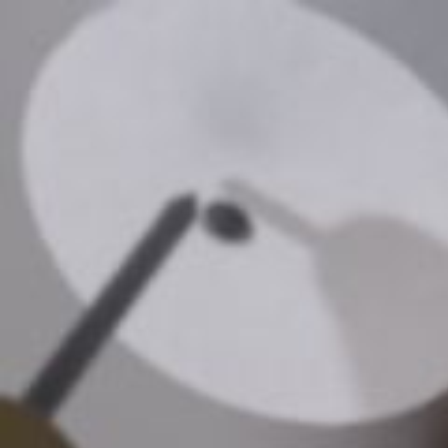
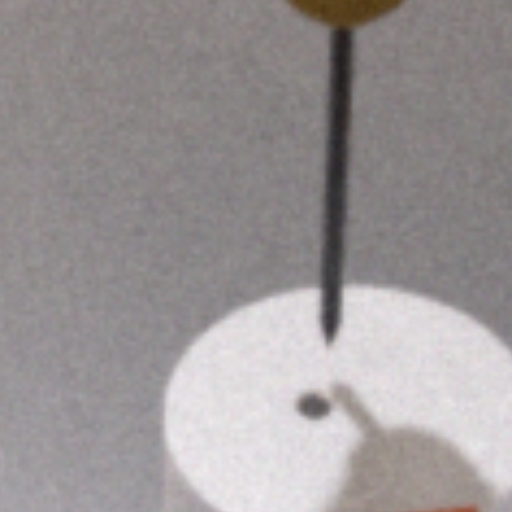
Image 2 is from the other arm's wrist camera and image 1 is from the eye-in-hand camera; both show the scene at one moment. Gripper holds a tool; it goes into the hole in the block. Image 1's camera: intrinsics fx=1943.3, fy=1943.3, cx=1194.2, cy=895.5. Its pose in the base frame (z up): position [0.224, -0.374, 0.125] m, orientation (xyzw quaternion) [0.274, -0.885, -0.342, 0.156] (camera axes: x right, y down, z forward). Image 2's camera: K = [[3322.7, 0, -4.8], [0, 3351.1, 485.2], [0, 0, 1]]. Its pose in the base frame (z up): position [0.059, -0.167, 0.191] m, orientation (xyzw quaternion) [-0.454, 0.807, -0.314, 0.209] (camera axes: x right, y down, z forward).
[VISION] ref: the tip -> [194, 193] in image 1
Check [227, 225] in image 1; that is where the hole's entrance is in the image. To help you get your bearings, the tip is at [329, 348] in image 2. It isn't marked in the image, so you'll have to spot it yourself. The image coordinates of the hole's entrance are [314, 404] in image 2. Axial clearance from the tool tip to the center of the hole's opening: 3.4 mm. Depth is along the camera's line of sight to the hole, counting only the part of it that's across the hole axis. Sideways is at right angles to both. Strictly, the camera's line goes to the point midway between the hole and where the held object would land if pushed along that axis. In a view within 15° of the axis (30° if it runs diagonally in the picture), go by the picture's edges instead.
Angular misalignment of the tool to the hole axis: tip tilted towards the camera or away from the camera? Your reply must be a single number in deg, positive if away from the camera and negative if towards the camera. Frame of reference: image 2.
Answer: -2
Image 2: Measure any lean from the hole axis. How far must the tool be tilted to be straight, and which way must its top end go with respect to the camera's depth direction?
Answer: 2 degrees, top end toward the camera
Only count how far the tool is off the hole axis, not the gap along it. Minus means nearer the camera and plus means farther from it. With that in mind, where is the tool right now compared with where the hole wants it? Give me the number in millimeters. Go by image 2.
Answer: +3.7 mm
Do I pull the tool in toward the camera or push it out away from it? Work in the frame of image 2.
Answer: Pull it in toward the camera, 3.7 mm.
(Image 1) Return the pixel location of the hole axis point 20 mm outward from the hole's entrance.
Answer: [145, 360]
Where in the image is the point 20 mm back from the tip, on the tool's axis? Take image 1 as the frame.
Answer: [101, 319]
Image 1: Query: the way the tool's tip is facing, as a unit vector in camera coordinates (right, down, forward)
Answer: [-0.09, -0.66, 0.74]
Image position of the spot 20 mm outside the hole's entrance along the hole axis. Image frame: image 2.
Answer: [318, 234]
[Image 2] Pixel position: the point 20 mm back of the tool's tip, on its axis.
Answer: [336, 170]
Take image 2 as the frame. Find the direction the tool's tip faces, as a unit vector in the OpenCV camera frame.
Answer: [0.04, 0.72, 0.69]
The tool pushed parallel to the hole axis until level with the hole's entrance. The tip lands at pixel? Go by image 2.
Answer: [328, 375]
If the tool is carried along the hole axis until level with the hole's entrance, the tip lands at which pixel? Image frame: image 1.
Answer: [207, 173]
